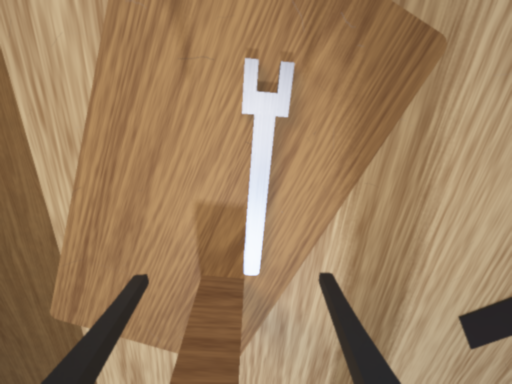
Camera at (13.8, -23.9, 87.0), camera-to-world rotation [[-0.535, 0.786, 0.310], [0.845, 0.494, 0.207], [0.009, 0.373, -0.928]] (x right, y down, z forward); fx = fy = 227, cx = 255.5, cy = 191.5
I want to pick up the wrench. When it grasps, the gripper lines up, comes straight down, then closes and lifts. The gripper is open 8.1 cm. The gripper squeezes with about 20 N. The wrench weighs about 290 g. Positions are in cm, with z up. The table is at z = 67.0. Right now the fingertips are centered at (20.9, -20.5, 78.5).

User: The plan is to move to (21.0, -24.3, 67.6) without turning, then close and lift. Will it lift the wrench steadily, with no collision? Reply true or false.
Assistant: false

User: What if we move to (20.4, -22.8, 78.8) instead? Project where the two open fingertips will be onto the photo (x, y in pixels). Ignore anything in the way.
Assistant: (99, 253) and (287, 252)

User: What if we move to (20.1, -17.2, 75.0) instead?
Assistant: (226, 251) and (353, 250)

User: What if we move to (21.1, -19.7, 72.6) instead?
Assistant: (193, 225) and (304, 224)

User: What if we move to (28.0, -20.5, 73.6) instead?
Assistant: (140, 293) and (245, 292)

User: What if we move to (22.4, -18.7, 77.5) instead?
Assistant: (178, 296) and (324, 294)

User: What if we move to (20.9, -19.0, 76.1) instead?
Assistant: (190, 260) and (329, 258)

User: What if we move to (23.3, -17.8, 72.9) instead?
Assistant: (201, 260) and (307, 259)

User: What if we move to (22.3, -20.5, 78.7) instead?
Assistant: (135, 300) and (302, 299)
